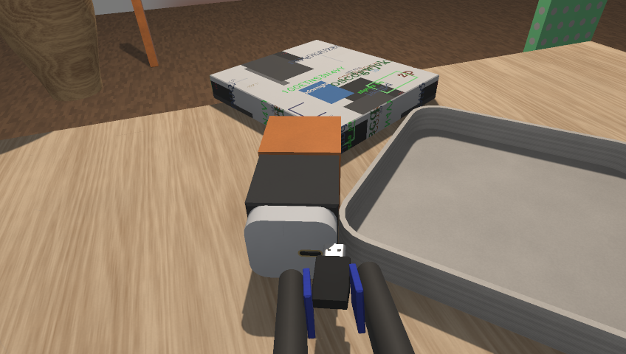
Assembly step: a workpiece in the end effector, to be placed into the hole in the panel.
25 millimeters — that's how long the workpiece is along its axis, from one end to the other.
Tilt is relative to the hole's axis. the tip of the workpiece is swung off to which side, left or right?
right
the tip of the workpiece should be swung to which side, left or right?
left
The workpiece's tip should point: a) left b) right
a
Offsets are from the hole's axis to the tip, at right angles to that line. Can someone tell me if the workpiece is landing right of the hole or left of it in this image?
It's landing right of it.
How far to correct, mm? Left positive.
9 mm
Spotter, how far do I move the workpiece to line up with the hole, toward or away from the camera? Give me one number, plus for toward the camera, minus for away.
-8 mm
